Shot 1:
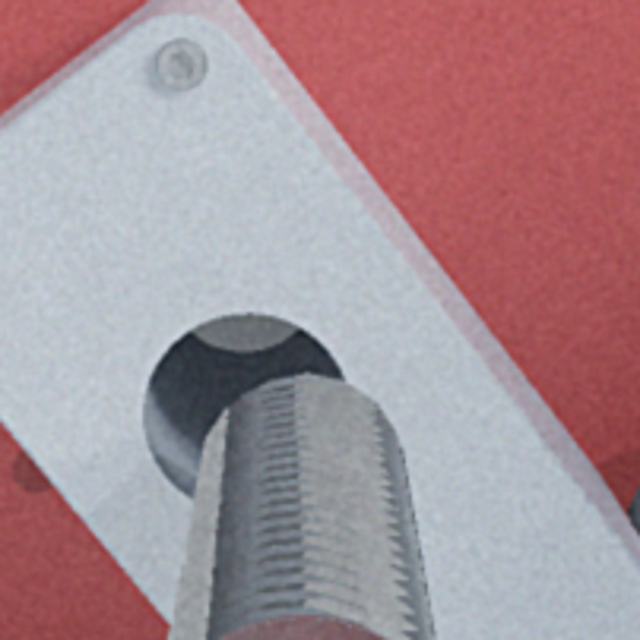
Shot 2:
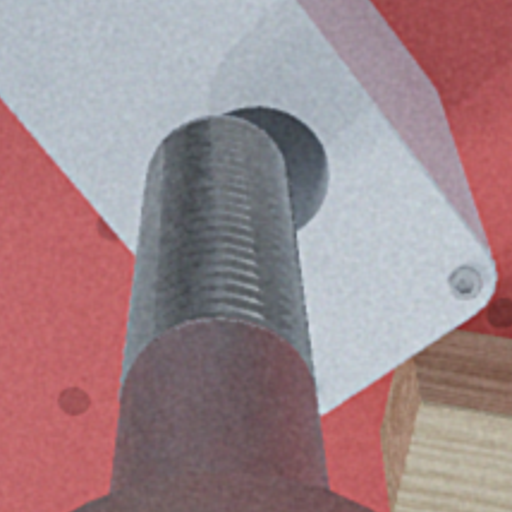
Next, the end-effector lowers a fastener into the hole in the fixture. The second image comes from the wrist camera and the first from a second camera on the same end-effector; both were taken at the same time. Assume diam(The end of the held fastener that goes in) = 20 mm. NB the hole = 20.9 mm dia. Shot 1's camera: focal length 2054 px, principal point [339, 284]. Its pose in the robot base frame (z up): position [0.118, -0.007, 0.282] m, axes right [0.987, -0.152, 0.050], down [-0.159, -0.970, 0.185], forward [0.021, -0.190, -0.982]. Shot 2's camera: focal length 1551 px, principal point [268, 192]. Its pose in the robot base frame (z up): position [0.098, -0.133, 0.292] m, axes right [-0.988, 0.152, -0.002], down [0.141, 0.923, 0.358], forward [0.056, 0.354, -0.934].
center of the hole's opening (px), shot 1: [247, 414]
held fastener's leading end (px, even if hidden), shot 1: [304, 472]
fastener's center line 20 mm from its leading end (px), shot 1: [303, 538]
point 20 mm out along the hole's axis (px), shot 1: [248, 469]
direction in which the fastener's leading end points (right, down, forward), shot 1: [-0.02, -0.19, 0.98]
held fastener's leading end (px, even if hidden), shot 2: [217, 181]
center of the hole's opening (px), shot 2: [257, 175]
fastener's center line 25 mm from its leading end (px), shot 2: [218, 251]
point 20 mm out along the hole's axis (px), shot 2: [255, 228]
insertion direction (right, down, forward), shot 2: [0.00, -0.36, 0.93]
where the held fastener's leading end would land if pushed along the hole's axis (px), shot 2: [220, 155]
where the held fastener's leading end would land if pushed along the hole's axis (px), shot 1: [300, 443]

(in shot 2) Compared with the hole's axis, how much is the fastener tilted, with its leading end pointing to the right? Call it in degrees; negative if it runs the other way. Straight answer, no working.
-2

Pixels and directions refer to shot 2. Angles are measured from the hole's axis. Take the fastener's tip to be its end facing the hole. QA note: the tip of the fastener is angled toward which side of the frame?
Left

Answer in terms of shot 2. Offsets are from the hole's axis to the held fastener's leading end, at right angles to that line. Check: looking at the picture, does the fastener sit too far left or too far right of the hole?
Too far left

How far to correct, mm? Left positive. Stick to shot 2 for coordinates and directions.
-5.5 mm

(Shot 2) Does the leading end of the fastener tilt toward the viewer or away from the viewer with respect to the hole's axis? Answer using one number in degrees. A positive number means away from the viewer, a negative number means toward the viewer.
+1

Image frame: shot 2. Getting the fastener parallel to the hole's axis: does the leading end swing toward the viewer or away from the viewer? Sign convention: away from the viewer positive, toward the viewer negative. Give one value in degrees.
-1

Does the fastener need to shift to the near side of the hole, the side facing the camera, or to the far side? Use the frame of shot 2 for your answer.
far

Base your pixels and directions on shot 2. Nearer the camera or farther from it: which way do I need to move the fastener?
Farther from it.

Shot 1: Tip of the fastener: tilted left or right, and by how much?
Right by 2°

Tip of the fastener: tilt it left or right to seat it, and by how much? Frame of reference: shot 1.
Left by 2°
